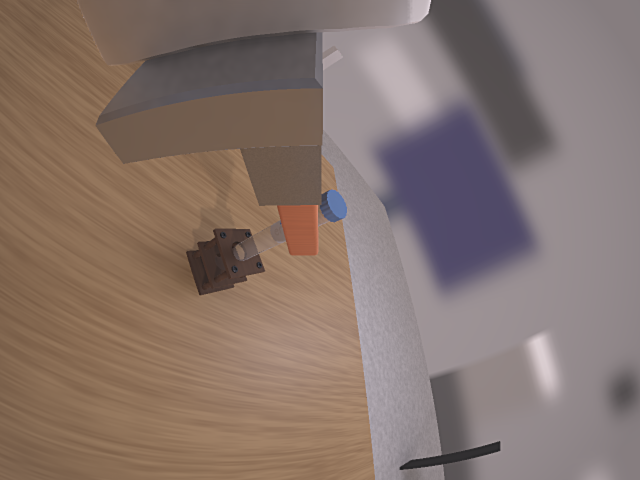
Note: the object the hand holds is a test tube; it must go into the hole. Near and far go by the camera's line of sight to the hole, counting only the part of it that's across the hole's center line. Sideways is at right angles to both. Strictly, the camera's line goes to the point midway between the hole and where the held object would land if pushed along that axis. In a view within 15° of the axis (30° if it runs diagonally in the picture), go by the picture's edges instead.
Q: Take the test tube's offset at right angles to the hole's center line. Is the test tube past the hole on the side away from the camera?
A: No
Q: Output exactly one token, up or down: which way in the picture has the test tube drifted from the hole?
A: down
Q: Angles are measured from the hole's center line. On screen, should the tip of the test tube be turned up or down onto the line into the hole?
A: down
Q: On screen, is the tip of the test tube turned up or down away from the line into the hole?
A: up
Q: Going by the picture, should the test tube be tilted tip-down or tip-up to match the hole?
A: tip-down
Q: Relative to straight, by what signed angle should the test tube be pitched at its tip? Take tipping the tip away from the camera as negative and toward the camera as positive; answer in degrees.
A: +13.0°
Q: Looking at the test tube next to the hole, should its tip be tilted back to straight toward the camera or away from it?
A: Its tip should be tilted back toward the camera.
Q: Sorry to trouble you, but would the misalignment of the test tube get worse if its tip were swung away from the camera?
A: Yes
